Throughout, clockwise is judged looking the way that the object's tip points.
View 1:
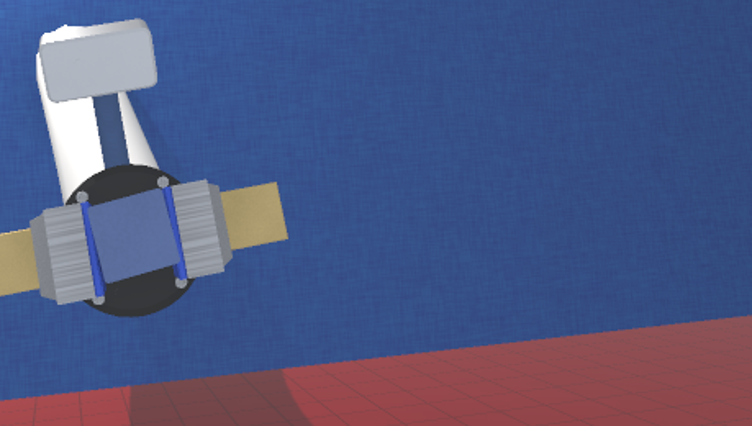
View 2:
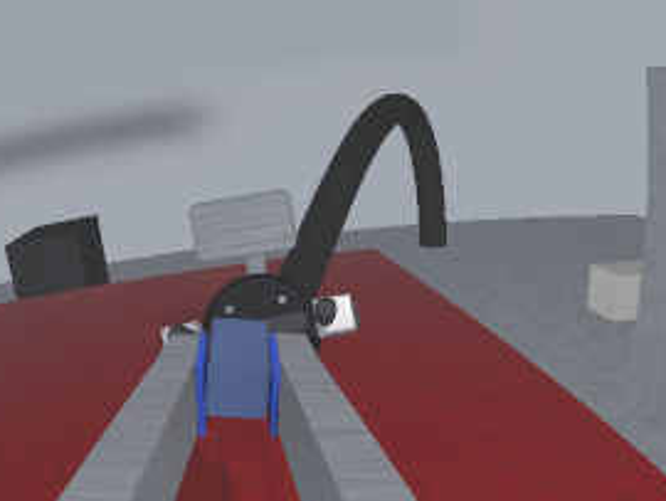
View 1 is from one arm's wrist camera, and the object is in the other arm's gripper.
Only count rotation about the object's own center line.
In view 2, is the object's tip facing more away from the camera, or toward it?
away
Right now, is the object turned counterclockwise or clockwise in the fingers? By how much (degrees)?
clockwise, 5°
